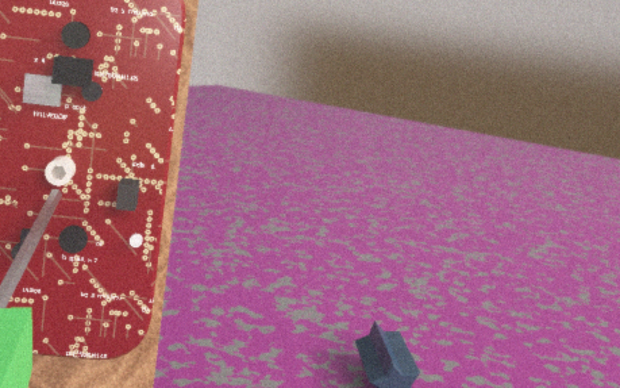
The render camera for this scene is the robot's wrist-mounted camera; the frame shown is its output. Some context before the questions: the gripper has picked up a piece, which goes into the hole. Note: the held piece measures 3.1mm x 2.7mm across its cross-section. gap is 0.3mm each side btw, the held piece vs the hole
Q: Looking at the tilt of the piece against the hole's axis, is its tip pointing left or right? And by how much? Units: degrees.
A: Right, 2°
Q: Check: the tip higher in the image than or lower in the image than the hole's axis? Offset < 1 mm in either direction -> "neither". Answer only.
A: Lower
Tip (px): (56,194)
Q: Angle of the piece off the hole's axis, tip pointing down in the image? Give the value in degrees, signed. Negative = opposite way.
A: -11
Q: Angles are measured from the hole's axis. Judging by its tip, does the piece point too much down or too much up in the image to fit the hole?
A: up
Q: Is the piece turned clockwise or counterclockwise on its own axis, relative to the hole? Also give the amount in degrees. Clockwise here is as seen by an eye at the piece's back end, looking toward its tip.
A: Counterclockwise, 6°
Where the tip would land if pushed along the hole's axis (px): (57,192)
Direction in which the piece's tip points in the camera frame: [-0.05, -0.32, 0.95]
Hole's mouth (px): (58,172)
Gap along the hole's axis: 2 mm
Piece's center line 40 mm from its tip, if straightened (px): (10,249)
